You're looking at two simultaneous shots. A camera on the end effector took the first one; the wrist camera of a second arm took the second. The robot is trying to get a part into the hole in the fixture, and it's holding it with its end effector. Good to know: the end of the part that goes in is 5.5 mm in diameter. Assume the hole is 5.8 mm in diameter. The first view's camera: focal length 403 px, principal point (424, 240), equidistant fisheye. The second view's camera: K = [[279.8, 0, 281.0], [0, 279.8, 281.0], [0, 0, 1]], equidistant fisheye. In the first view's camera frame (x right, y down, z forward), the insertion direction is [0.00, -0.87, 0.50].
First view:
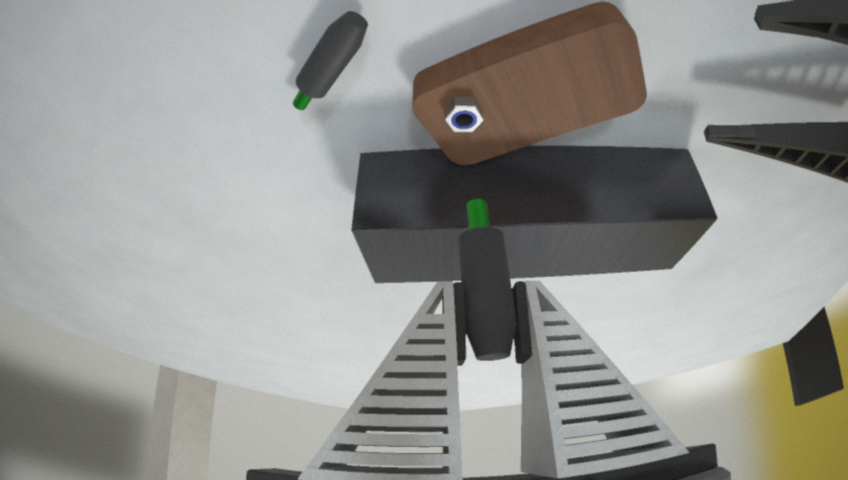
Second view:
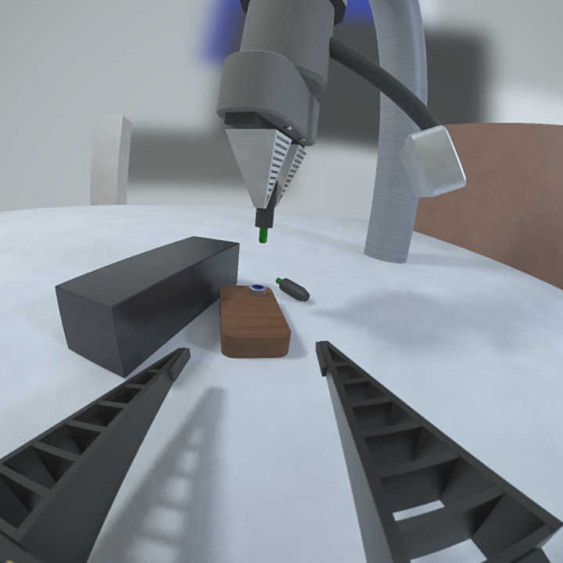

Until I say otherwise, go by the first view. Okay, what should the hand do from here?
Move the part 0.1 cm left and 0.1 cm to the far side. Then slide it straight in.
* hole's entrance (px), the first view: (464, 120)
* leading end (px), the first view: (476, 202)
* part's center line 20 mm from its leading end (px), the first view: (484, 271)
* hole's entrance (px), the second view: (258, 286)
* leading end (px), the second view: (262, 242)
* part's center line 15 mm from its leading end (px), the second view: (264, 220)
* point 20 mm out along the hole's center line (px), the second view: (260, 259)
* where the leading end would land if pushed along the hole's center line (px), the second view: (258, 287)
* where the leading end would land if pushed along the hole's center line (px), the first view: (468, 118)
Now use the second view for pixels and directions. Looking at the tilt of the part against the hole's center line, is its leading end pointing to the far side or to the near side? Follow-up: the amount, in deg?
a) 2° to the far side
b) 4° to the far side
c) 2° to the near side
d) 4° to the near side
a
